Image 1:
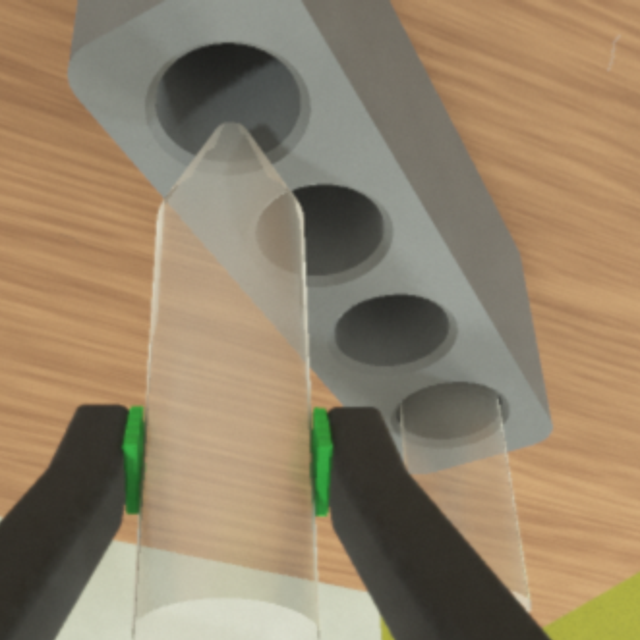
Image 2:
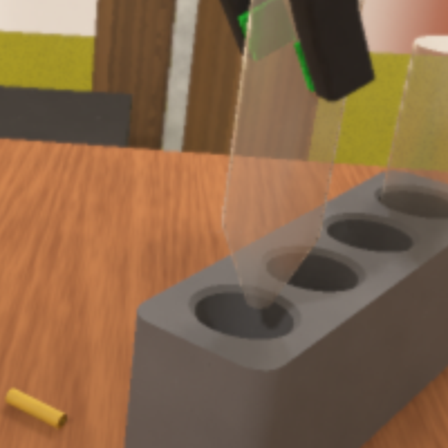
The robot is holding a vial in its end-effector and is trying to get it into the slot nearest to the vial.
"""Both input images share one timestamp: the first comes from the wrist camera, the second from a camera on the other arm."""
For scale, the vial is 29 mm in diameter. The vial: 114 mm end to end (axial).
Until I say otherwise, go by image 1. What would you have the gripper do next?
Shift the vial 0.8 mm to the left and 4.8 mm nearer to the camera. Then guide it straight in.
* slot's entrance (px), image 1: [227, 112]
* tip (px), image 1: [231, 135]
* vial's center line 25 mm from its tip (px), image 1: [230, 221]
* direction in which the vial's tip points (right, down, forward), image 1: [0.02, -0.84, 0.54]
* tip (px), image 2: [258, 302]
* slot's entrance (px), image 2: [244, 310]
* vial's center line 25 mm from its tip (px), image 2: [269, 230]
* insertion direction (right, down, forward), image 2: [-0.02, 0.90, 0.44]
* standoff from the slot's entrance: 1.7 mm
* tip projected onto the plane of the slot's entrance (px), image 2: [257, 307]
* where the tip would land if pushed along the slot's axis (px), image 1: [231, 130]

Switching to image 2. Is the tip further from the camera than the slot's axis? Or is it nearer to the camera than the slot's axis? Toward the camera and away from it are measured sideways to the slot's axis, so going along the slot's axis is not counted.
further

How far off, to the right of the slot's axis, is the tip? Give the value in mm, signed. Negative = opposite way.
3.7

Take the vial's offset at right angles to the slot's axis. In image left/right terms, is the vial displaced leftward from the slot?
No
